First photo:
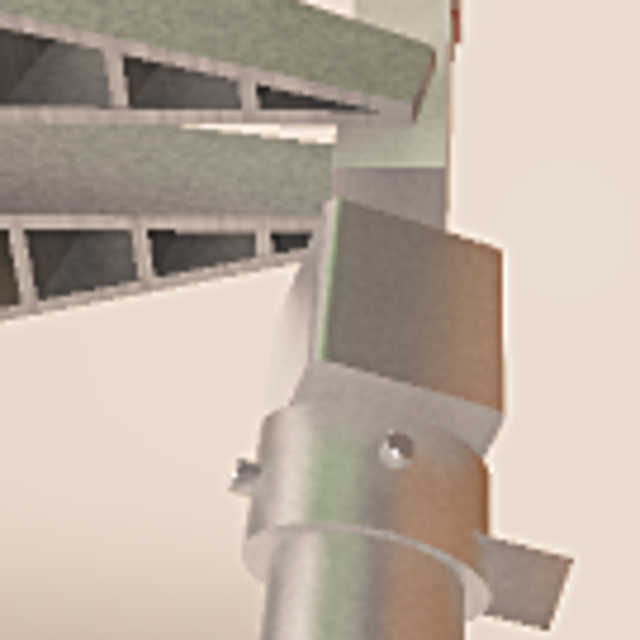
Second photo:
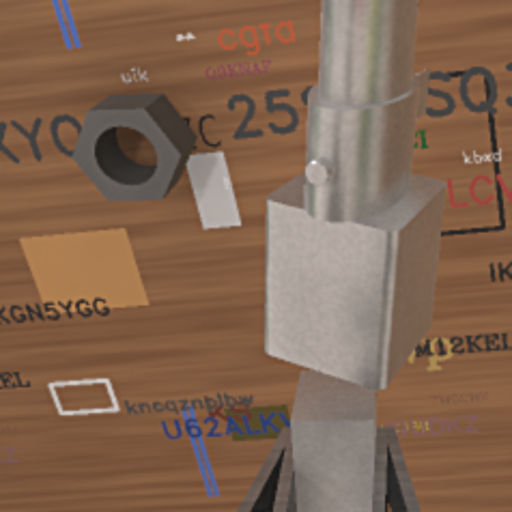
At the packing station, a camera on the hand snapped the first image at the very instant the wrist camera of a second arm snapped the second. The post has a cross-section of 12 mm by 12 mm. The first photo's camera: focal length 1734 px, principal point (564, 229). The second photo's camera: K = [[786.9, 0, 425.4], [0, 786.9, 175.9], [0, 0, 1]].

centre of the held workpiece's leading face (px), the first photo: (387, 288)
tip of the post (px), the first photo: (390, 214)
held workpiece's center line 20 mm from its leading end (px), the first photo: (378, 425)
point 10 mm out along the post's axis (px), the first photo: (385, 268)
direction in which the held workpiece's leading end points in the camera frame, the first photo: [-0.04, -0.61, 0.79]
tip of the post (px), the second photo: (335, 393)
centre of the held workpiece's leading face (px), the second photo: (351, 338)
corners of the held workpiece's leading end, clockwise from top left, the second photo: (260, 353), (324, 292), (433, 324), (383, 394)
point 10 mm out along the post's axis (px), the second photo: (333, 338)
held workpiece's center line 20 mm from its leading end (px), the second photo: (358, 216)
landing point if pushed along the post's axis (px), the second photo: (353, 393)
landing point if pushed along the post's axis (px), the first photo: (392, 235)

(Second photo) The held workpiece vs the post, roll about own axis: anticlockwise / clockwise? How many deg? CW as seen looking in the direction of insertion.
23° clockwise

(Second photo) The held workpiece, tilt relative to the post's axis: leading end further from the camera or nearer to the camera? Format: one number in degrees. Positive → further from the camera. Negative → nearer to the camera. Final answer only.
+1

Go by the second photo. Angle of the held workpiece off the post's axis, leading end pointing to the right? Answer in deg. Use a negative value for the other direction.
-5

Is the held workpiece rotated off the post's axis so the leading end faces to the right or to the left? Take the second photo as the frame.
left
